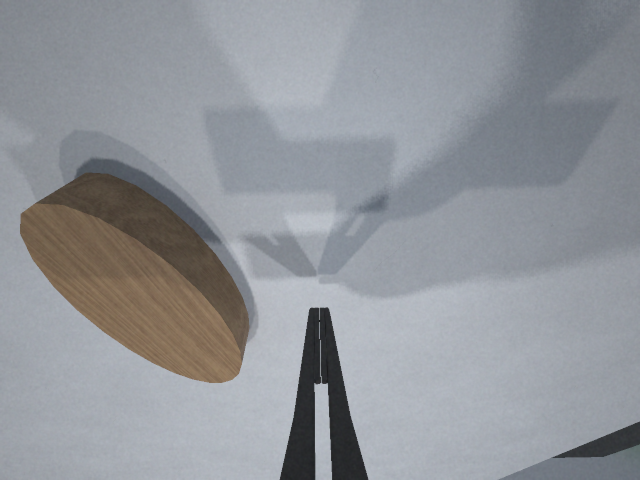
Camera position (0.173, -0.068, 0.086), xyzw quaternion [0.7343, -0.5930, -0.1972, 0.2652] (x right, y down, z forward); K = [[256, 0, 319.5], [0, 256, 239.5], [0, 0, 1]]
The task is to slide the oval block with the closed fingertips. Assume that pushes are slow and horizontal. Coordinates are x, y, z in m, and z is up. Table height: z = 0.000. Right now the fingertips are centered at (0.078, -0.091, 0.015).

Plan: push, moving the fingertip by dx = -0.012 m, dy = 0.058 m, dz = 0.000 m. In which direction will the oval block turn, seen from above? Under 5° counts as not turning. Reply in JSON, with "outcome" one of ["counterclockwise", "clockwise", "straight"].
{"outcome": "straight"}

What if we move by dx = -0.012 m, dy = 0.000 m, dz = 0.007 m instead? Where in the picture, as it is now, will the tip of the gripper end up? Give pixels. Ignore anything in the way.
(313, 338)

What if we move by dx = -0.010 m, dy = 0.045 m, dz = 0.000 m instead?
(216, 311)
